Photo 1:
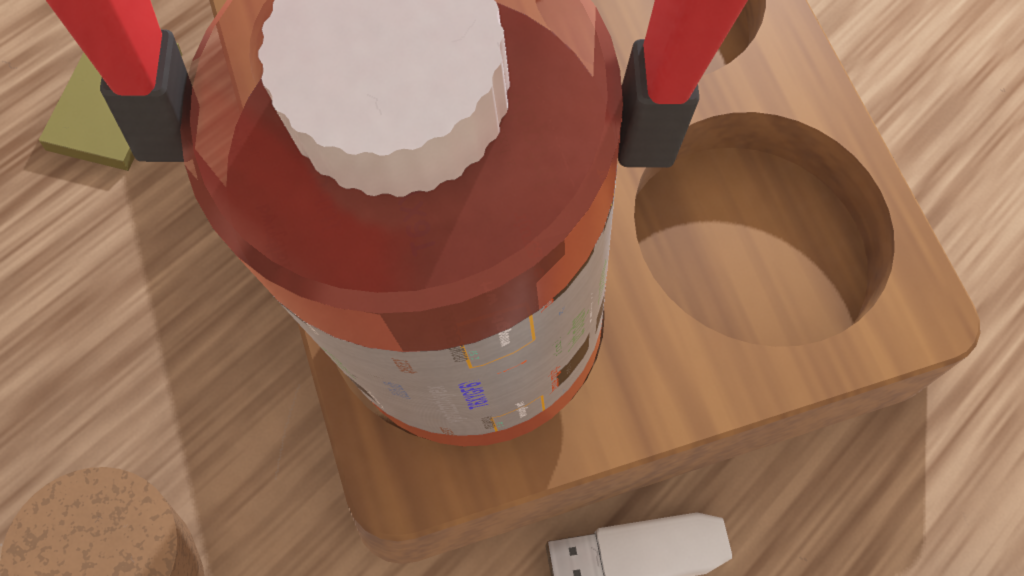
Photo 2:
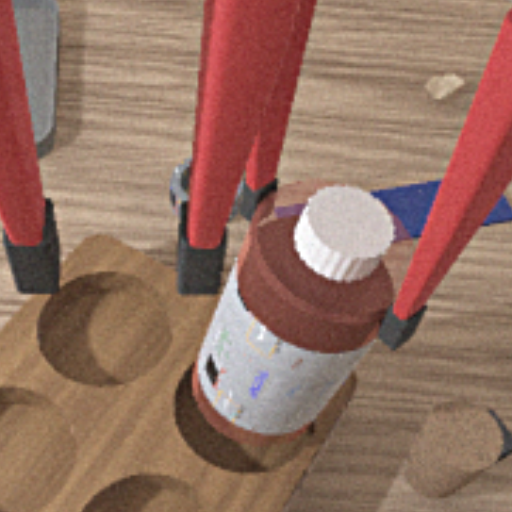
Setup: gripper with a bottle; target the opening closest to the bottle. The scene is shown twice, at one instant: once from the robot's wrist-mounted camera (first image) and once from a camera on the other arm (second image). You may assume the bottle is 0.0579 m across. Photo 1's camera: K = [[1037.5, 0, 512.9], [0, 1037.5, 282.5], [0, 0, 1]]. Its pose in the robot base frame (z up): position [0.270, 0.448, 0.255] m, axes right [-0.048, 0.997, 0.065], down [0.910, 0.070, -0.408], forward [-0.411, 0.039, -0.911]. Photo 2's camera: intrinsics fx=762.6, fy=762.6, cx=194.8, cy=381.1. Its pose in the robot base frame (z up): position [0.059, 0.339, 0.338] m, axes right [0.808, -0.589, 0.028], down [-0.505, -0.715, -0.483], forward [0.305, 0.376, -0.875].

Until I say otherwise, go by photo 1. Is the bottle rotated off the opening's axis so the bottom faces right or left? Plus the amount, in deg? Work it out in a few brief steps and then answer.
Bottom at (472, 319)
50 mm back along its center line: (447, 242)
If it were straight, that would be at (480, 215)
The difference has a component of 31.7 px left
At about 5.56 px/mm, that's 31.7 / 5.56 = 5.7 mm
Its upper end leans asin(5.7 / 50) = 7° that way, so its bottom points right
Answer: Right, 7 degrees

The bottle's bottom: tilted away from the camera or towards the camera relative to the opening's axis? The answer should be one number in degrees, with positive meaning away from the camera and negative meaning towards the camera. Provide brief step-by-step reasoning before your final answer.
Bottom at (472, 319)
50 mm back along its center line: (447, 242)
If it were straight, that would be at (480, 215)
The difference has a component of 27.7 px towards the camera
At about 4.95 px/mm, that's 27.7 / 4.95 = 5.6 mm
Its upper end leans asin(5.6 / 50) = 6° that way, so its bottom points away from the camera
Answer: 6

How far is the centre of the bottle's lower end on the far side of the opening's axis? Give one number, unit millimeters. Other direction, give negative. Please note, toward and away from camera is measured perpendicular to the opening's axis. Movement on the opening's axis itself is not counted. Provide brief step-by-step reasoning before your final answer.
Photo 1: bottom at (472, 319), opening at (466, 308)
Photo 2: bottom at (255, 388), opening at (245, 406)
Let g be the gap along the axis, d the offset away from photo 1's camera, and s the offset to the right in photo 1
s ≈ 1.7 mm
In photo 1 it looks -2.3 mm out along the axis: 0.39 g + 0.92 d - 0.01 s = -2.3
In photo 2 it looks 8.7 mm out along the axis: 0.46 g - 0.65 d + 0.6 s = 8.7
Solving: g = 8.2 mm, d = -6.0 mm
Answer: -6.0

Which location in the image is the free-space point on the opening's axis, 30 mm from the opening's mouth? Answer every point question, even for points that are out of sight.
(469, 252)

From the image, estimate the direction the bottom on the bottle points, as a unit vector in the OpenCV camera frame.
[0.06, 0.31, 0.95]

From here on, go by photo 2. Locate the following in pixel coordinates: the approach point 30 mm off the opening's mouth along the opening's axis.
(251, 373)

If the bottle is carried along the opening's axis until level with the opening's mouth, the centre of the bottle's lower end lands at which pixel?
(253, 396)

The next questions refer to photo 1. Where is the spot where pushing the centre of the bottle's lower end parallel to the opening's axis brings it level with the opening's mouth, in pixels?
(471, 332)

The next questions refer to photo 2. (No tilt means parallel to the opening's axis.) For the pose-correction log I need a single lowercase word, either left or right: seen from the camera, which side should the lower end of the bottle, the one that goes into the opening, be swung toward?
right
